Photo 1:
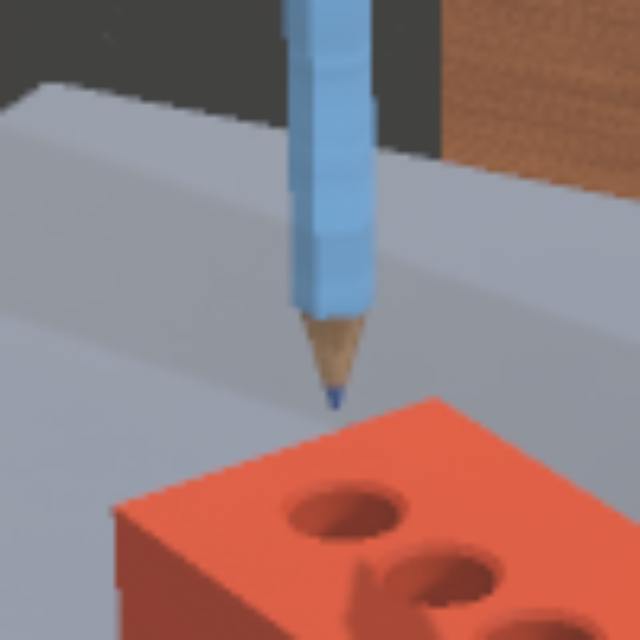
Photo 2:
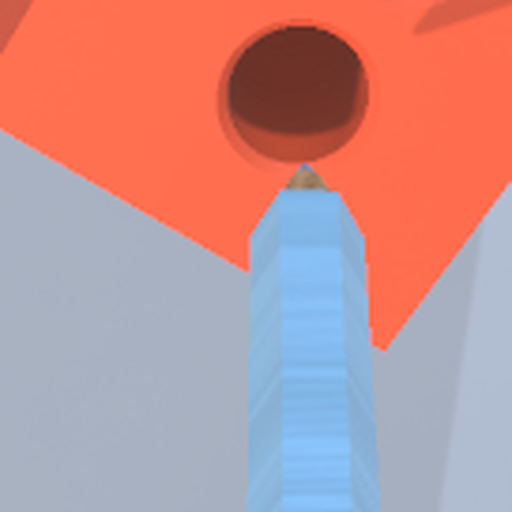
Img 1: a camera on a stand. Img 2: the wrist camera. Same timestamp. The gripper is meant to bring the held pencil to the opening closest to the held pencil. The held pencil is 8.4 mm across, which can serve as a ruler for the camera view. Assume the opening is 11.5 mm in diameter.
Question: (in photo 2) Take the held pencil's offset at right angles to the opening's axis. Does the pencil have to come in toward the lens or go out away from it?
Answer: in

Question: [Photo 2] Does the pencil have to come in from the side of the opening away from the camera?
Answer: Yes

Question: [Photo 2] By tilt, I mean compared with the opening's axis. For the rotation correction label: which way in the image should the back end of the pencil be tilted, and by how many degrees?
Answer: Right, 2.4°

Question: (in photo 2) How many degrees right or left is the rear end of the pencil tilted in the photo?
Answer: 2.4° left.
